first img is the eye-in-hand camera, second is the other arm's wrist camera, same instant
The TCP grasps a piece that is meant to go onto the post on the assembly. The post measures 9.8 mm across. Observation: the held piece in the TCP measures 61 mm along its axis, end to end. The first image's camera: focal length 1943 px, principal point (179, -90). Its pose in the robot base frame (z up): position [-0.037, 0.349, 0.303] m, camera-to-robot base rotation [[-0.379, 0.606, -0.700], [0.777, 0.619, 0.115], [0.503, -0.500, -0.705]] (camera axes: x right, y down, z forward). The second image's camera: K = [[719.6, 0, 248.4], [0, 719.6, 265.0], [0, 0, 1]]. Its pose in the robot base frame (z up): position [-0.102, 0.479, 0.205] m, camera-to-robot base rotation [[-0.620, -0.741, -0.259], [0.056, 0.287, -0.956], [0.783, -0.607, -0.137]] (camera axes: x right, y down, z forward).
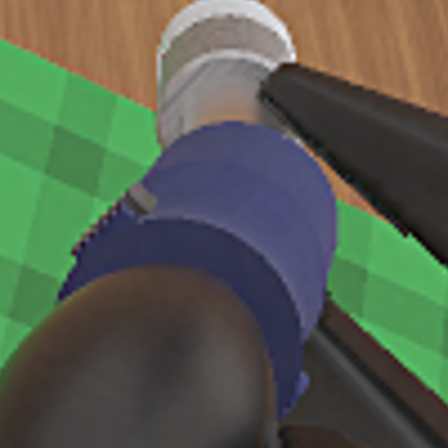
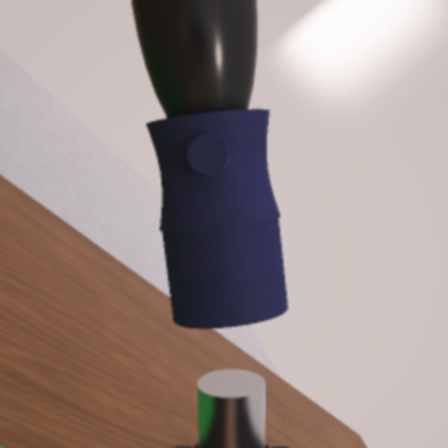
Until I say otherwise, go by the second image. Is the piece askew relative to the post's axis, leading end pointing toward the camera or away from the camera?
Toward
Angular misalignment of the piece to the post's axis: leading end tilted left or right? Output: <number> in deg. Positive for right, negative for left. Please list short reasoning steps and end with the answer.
Leading end at (231, 315)
30 mm back along its center line: (205, 96)
If it were straight, that would be at (230, 93)
The difference has a component of 25.1 px left
At about 7.64 px/mm, that's 25.1 / 7.64 = 3.3 mm
Its tail end leans asin(3.3 / 30) = 6° that way, so its leading end points right
Final answer: 6
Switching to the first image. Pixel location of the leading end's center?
(237, 220)
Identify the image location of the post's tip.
(236, 185)
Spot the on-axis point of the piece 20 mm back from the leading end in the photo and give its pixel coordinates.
(194, 305)
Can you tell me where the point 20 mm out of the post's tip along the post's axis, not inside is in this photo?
(243, 262)
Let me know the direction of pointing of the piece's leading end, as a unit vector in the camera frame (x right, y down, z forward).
[0.18, -0.14, 0.97]
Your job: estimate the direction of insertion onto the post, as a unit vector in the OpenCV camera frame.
[0.00, -0.14, 0.99]
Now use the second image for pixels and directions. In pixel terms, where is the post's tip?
(231, 382)
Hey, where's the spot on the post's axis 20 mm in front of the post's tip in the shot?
(230, 246)
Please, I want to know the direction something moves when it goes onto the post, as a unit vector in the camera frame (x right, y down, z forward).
[0.00, 0.97, 0.26]
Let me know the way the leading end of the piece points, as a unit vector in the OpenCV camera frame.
[0.11, 0.99, 0.13]
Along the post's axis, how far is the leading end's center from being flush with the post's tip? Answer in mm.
10.1 mm
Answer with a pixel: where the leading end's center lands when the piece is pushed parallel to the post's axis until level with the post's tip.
(231, 382)
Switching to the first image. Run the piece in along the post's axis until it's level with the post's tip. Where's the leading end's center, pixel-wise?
(234, 183)
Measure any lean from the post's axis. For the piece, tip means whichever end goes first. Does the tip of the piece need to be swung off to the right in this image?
No.
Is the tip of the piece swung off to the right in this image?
Yes.
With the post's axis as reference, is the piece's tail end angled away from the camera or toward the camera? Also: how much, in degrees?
1 degree toward
